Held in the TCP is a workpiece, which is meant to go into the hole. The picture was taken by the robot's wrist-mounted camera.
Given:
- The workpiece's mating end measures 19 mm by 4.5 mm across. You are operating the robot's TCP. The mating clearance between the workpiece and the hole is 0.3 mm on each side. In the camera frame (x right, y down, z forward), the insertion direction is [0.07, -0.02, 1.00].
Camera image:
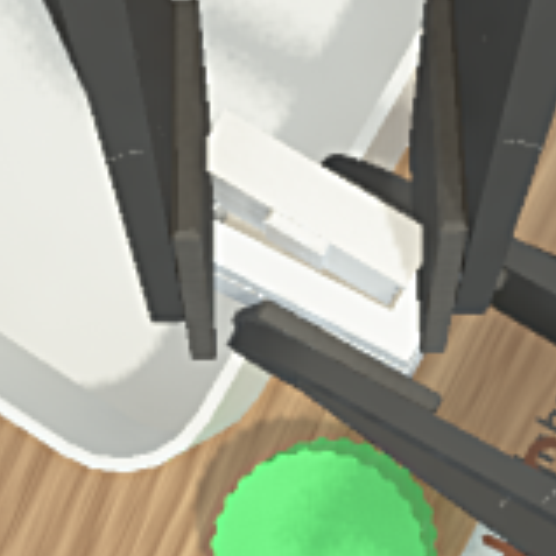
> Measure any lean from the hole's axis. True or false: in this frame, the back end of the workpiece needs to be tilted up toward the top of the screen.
True
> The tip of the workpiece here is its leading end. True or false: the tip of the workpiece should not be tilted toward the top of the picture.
True
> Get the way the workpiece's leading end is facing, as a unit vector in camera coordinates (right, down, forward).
[0.01, -0.06, 1.00]
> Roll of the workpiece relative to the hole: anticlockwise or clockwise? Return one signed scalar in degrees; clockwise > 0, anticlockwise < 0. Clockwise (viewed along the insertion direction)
3
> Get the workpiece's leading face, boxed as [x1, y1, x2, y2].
[212, 160, 412, 306]
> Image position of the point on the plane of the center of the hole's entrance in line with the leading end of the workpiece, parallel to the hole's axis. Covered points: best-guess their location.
(314, 241)
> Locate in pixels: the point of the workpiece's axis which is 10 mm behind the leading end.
(314, 212)
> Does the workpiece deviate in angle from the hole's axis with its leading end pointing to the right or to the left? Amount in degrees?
Left, 4 degrees
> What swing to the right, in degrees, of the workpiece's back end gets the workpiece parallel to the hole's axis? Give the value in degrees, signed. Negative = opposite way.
-4
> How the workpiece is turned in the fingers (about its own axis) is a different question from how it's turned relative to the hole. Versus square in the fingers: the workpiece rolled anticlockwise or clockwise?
Clockwise
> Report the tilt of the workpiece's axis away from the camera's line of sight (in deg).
10 degrees
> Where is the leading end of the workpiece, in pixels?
(312, 233)
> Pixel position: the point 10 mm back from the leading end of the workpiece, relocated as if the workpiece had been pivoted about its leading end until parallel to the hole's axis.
(307, 208)
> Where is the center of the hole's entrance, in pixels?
(314, 240)
